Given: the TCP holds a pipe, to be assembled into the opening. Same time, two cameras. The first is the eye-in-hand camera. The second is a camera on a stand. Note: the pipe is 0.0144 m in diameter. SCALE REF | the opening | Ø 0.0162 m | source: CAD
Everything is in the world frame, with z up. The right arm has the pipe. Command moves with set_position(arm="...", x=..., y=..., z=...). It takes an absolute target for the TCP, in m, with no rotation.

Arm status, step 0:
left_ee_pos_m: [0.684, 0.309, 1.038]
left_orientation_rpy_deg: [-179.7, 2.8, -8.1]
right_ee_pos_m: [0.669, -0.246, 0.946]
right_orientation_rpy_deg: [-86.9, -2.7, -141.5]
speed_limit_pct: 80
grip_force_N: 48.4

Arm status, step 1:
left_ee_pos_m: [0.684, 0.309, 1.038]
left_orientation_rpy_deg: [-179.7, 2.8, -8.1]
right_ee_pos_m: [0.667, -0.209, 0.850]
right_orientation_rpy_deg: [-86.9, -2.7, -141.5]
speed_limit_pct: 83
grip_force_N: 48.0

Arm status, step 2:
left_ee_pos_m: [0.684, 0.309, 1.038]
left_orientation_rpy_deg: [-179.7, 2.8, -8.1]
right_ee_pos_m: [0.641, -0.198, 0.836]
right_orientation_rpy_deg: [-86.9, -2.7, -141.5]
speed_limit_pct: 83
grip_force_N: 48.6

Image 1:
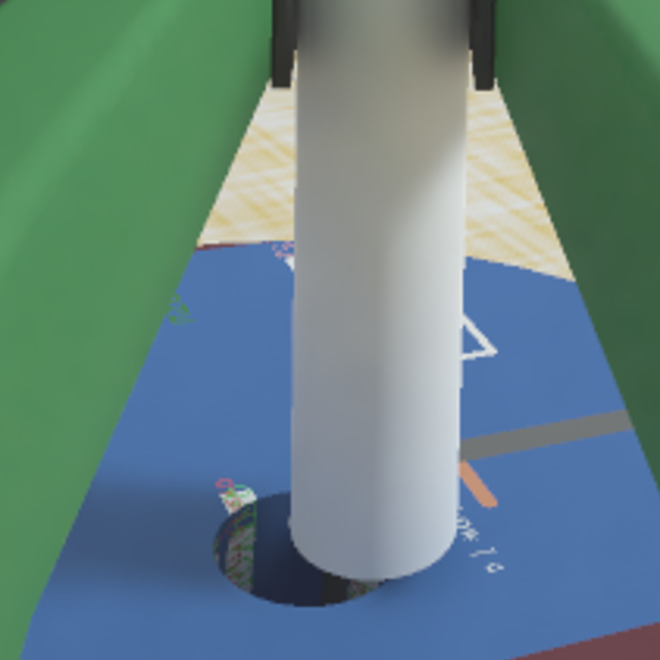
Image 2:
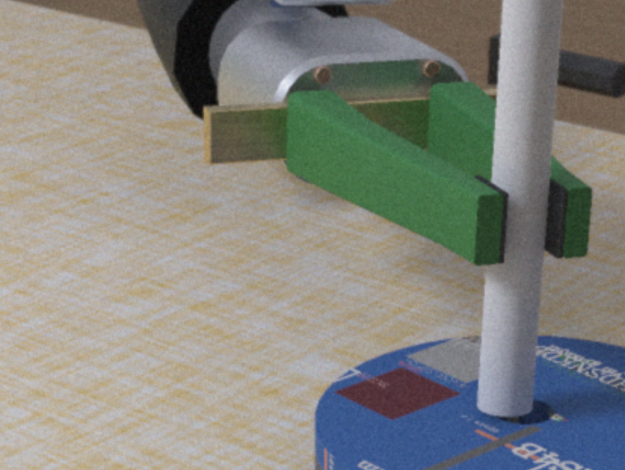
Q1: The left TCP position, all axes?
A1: [0.684, 0.309, 1.038]

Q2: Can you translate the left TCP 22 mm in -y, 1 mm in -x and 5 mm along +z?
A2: set_position(arm="left", x=0.683, y=0.287, z=1.043)
